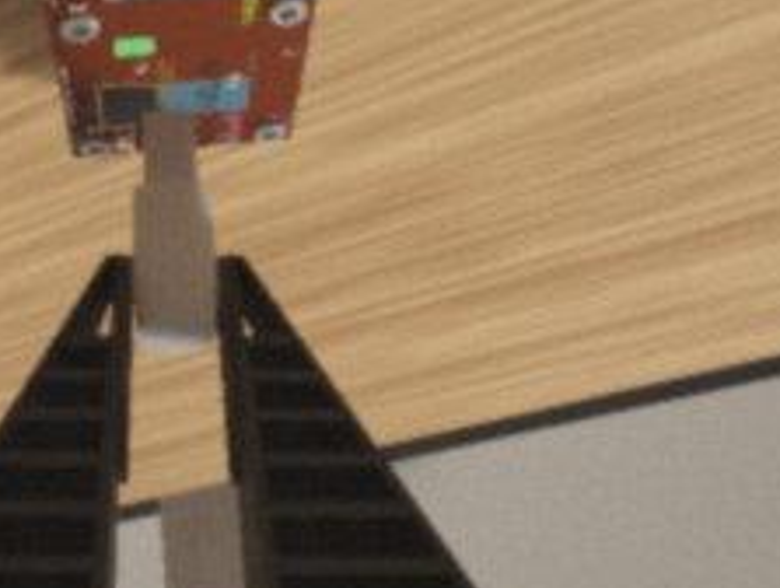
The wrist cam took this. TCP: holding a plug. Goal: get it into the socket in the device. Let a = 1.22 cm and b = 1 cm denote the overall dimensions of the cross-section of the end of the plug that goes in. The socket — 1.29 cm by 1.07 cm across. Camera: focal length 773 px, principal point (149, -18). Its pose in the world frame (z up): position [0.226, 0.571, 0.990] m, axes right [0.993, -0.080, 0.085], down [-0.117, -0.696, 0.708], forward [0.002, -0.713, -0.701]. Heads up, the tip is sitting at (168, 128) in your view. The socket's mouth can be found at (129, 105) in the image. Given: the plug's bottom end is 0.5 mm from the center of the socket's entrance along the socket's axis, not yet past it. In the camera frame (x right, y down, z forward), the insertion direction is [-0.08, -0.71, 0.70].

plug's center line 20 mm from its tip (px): (172, 220)
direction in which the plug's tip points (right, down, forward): [-0.02, -0.72, 0.69]
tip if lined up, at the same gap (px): (129, 107)
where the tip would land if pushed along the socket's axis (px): (167, 126)
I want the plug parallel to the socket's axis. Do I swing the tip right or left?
left
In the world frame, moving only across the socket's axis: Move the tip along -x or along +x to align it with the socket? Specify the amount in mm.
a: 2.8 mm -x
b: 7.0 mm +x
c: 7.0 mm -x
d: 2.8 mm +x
c
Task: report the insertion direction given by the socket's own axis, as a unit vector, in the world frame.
[0.00, 0.00, -1.00]
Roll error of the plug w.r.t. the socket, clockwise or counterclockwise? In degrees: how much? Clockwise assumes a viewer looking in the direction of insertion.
1° clockwise
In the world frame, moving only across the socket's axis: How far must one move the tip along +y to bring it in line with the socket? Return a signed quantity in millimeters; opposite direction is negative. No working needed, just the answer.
8.8
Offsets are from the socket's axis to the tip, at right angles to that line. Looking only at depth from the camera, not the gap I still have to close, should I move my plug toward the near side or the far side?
Toward the near side.
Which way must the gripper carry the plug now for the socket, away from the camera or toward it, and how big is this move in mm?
Toward the camera, 8.6 mm.
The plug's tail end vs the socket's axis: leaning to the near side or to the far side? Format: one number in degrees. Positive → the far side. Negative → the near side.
1
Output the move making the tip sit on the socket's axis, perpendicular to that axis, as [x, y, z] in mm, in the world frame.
[-7.0, 8.8, 0.0]
